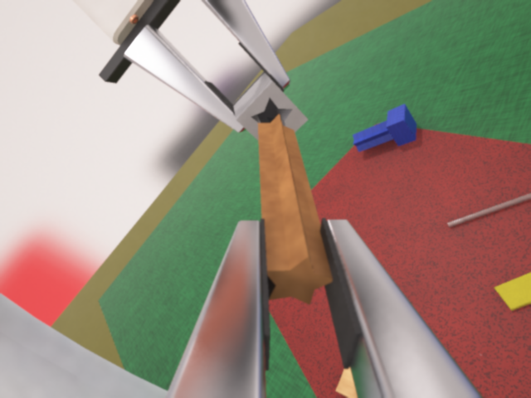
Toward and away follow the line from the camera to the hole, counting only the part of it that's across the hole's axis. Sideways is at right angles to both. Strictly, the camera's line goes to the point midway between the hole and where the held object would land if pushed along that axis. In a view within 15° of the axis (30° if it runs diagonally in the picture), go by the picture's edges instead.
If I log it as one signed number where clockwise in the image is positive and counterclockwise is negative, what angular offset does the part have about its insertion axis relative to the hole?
20°
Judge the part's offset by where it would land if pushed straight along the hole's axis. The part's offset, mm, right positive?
-2 mm
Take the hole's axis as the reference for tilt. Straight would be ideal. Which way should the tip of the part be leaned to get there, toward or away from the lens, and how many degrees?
Away from the lens, 2°
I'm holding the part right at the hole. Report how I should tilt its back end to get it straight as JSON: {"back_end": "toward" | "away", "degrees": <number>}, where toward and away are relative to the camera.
{"back_end": "toward", "degrees": 2}
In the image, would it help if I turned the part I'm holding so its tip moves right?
No
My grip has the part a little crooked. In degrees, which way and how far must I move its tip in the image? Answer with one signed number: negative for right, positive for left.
7°
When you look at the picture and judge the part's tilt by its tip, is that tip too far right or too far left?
The tip is too far right.
